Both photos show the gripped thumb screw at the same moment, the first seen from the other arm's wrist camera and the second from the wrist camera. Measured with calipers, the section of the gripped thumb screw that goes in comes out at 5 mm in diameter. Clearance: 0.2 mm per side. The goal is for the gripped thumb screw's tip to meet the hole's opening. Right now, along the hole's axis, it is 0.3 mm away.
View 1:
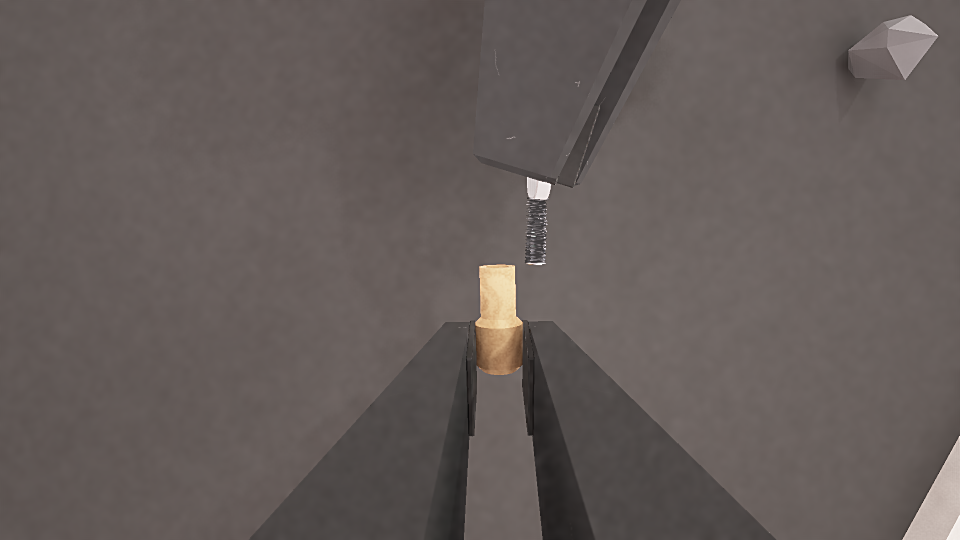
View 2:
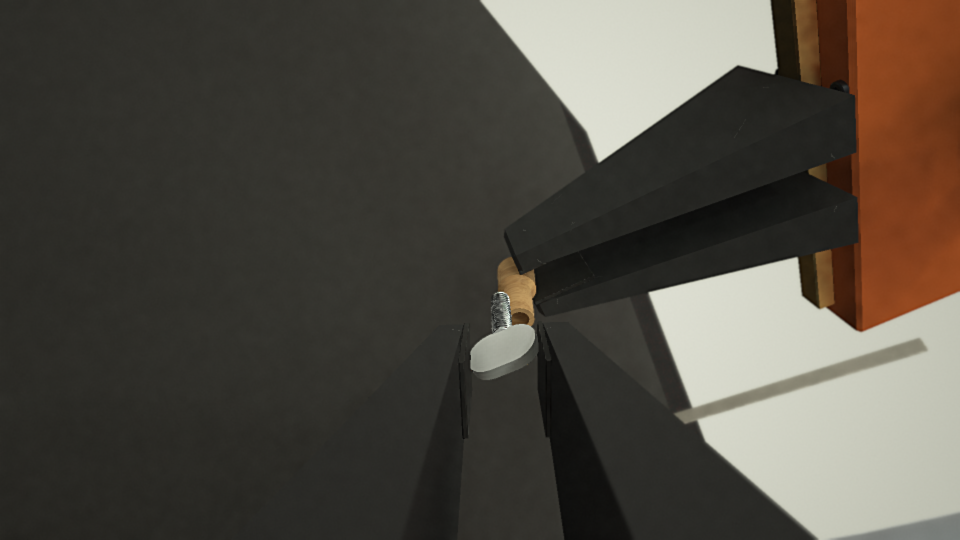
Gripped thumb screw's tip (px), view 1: (535, 263)
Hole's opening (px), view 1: (497, 266)
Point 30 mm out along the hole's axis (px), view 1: (493, 130)
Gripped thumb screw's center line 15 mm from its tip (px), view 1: (537, 197)
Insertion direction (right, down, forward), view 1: [0.03, 0.99, 0.11]
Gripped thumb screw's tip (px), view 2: (500, 299)
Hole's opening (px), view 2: (519, 319)
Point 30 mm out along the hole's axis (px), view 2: (526, 410)
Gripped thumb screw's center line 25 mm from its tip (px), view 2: (504, 365)
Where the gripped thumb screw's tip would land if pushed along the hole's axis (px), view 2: (500, 298)
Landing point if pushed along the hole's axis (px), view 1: (535, 264)
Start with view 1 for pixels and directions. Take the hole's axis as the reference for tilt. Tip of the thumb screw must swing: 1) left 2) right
2
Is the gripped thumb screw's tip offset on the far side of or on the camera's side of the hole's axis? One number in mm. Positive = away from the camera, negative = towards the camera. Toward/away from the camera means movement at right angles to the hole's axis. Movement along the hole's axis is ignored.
2.3
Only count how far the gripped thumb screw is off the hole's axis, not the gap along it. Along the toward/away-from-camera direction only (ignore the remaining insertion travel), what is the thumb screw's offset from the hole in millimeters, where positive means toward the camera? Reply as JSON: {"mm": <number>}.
{"mm": -2.3}
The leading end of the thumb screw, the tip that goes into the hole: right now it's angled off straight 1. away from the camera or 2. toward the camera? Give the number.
1
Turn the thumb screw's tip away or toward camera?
toward
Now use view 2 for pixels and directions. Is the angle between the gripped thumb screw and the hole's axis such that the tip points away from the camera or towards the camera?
Away
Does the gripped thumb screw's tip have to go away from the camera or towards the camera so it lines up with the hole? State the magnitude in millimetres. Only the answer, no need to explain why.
Away, 7.6 mm
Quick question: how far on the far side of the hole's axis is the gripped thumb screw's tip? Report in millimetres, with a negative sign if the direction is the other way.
-7.6
